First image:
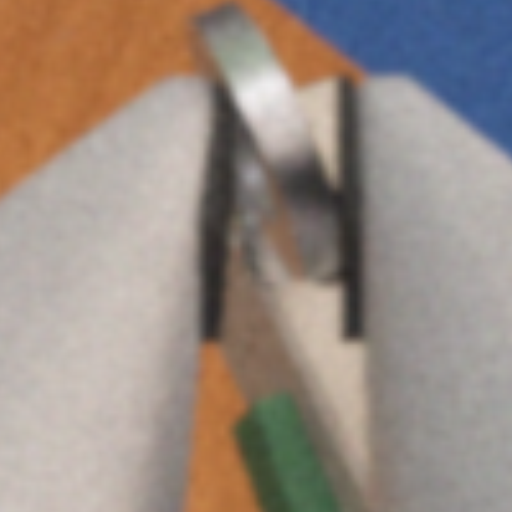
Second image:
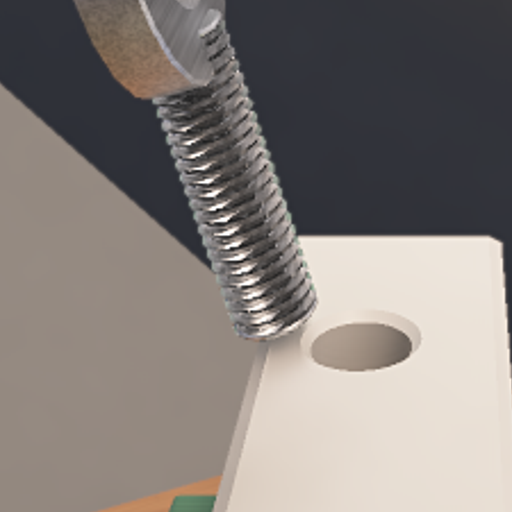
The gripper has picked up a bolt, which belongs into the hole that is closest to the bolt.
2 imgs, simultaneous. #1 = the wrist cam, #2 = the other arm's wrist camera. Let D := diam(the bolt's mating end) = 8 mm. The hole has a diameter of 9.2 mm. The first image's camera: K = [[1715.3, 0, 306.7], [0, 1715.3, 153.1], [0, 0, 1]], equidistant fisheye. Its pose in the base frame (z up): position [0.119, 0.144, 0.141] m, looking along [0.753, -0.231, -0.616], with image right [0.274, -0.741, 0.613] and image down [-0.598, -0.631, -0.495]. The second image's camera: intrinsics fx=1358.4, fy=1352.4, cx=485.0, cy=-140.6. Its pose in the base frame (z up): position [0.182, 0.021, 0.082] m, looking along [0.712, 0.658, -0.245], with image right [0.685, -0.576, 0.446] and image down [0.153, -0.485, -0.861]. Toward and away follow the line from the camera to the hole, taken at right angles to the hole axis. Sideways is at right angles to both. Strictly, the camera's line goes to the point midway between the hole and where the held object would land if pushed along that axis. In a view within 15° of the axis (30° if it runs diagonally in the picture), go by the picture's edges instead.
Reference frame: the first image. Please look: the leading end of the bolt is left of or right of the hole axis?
Left

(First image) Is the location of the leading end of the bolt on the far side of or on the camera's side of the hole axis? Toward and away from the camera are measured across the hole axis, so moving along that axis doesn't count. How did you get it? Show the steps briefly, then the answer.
The first image: leading end at [272, 258], hole at [324, 248]
The second image: leading end at [277, 315], hole at [361, 338]
Let g be the gap along the axis, d the offset away from the first image's camera, and s the offset to the right in the first image
s ≈ -5.1 mm
In the first image it looks -3.6 mm out along the axis: 0.51 g + 0.86 d + 0.02 s = -3.6
In the second image it looks 2.3 mm out along the axis: 0.87 g + 0.31 d - 0.38 s = 2.3
Solving: g = 2.4 mm, d = -5.5 mm
So: Camera's side

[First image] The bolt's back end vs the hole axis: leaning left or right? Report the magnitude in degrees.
Left, 7 degrees

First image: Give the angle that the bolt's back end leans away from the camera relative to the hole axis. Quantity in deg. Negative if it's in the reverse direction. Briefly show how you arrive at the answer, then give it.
Leading end at [272, 258]
50 mm back along its center line: [262, 95]
If it were straight, that would be at [374, 11]
The difference has a component of 109.3 px towards the camera
At about 8.7 px/mm, that's 109.3 / 8.7 = 12.6 mm
Its back end leans asin(12.6 / 50) = 15° that way, so its leading end points away from the camera
So: -15
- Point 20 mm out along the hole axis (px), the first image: [363, 163]
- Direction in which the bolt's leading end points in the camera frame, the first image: [0.00, 0.35, 0.94]
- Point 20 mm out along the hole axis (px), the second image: [359, 129]
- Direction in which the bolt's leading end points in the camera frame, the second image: [0.26, 0.93, 0.25]
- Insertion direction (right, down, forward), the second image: [-0.01, 0.99, 0.17]
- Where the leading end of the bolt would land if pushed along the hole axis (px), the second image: [277, 339]
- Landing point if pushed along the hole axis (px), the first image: [269, 268]
